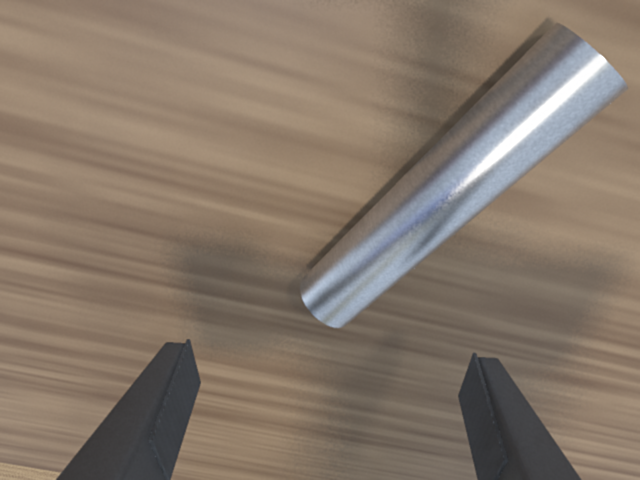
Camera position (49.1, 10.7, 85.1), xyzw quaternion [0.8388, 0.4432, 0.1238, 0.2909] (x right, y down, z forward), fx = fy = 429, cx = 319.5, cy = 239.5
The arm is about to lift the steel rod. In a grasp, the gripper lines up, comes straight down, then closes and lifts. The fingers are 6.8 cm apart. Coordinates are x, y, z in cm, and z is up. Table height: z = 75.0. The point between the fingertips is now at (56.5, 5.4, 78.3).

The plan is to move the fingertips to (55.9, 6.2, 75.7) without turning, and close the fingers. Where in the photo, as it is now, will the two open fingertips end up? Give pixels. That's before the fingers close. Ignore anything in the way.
(230, 267) and (466, 276)

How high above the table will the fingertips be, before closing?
0.7 cm

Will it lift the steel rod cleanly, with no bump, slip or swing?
Yes

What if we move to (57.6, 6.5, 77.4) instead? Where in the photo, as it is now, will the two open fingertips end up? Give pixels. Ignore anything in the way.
(263, 342) and (513, 354)

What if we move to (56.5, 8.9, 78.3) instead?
(309, 308) and (619, 322)
